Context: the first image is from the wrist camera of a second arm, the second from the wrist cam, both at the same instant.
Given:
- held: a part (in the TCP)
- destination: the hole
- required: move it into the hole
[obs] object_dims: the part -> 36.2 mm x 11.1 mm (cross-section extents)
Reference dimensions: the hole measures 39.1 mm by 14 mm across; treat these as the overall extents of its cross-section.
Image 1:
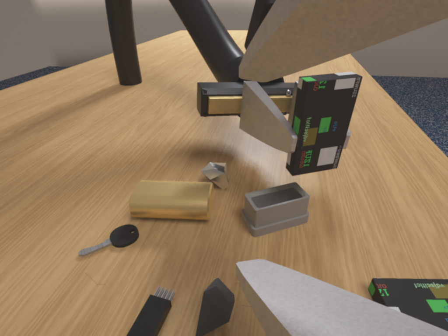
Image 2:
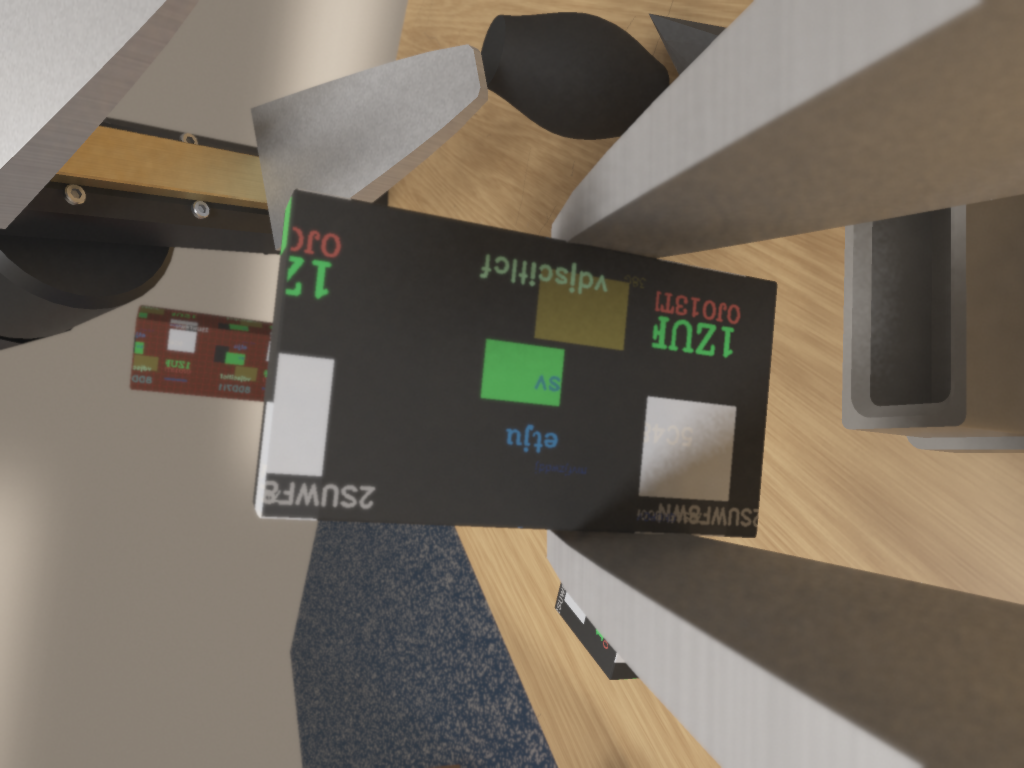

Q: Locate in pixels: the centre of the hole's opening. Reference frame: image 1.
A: [277, 195]
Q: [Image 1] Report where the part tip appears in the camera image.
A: [311, 168]
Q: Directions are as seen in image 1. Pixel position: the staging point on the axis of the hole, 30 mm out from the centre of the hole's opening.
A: [280, 162]
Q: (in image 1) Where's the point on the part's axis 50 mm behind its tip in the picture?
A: [325, 102]
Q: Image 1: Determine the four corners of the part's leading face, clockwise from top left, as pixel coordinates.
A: [285, 167], [328, 160], [337, 168], [292, 176]
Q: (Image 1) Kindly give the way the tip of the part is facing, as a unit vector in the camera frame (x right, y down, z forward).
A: [0.01, 0.82, 0.57]
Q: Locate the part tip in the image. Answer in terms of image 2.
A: [743, 408]
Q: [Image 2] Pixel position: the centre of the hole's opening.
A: [900, 277]
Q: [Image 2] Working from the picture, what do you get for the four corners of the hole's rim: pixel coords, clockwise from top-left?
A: [864, 171], [942, 140], [941, 400], [860, 405]
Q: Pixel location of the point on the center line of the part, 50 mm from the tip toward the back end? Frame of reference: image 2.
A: [411, 369]
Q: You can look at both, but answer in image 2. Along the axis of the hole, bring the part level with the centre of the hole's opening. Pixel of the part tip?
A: [862, 422]
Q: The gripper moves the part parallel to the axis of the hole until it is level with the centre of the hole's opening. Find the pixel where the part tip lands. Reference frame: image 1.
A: [306, 194]
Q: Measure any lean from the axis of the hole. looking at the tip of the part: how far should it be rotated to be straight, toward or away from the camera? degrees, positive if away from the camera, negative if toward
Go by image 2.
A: +2°
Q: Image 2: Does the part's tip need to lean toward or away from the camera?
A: It needs to lean away from the camera.
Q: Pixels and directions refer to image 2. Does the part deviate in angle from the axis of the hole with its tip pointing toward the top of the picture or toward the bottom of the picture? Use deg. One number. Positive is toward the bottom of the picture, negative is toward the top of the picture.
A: 0
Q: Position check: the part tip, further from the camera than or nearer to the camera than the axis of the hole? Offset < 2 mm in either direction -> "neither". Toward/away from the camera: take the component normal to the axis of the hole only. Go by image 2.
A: neither
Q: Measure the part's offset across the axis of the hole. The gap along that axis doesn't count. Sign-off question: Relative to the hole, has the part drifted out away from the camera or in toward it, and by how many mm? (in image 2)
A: Out away from the camera, 0.7 mm
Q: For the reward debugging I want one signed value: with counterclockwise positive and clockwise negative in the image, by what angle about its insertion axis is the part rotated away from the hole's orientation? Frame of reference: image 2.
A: -4°
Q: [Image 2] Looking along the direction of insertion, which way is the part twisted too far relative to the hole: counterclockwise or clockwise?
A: clockwise
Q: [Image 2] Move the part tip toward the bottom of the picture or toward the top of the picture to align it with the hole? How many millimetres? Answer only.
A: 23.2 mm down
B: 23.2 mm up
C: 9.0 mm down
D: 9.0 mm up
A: B
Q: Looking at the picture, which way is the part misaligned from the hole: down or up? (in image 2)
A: Down
